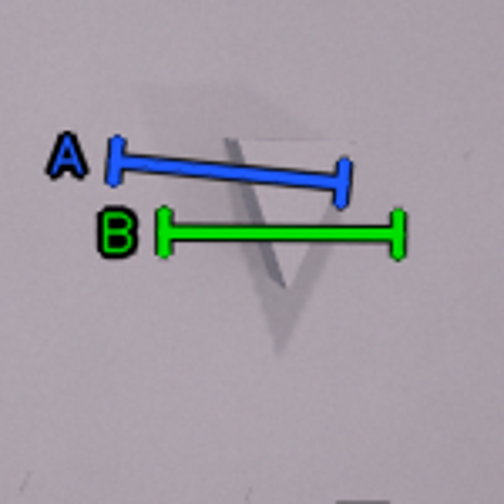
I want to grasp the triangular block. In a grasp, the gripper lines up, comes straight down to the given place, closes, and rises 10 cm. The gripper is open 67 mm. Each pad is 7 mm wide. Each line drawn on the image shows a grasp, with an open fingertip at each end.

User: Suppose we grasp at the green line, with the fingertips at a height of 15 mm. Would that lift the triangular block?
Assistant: Yes
